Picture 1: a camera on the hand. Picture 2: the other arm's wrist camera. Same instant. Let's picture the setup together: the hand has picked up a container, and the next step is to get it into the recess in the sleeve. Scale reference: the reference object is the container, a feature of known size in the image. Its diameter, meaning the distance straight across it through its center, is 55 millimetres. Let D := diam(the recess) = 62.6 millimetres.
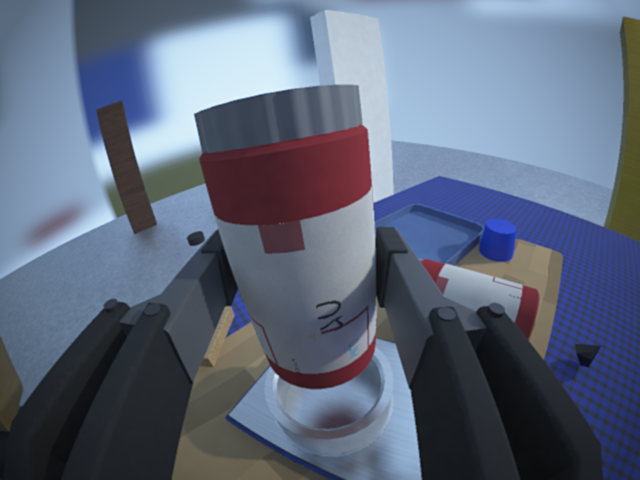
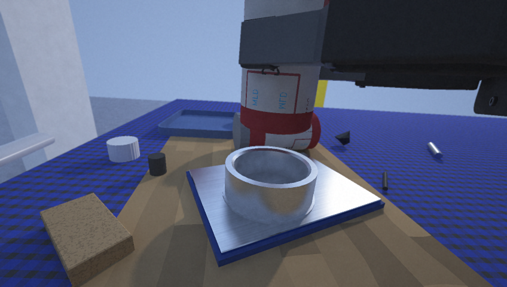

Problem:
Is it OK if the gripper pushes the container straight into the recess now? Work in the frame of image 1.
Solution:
Yes. It's lined up and straight, so slide it straight in.
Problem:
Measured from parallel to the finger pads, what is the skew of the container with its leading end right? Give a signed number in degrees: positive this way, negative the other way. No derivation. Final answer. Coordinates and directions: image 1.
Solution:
7
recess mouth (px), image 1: (327, 379)
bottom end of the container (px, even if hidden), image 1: (320, 345)
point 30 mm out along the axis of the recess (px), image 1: (321, 349)
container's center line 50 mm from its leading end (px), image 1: (304, 263)
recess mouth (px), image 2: (270, 162)
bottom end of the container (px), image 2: (274, 124)
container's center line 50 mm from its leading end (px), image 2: (281, 55)
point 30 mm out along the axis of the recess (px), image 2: (274, 128)
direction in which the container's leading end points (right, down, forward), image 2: [-0.06, 0.93, 0.36]
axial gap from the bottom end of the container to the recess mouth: 33.6 mm
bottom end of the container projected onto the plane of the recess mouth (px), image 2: (270, 162)
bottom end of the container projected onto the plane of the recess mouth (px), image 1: (328, 379)
